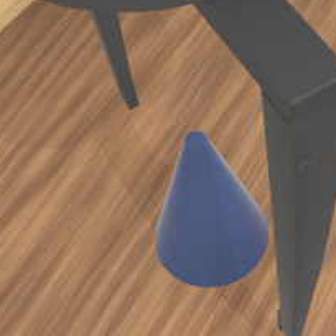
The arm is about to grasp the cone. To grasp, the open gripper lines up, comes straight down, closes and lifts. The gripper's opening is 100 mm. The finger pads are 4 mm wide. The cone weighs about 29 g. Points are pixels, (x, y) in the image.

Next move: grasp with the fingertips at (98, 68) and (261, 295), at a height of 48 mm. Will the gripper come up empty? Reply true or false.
true
